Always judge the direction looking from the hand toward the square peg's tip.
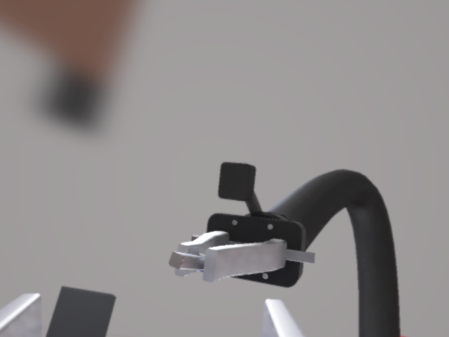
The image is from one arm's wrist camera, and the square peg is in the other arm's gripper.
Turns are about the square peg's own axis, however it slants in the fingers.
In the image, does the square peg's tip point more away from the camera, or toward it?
Toward
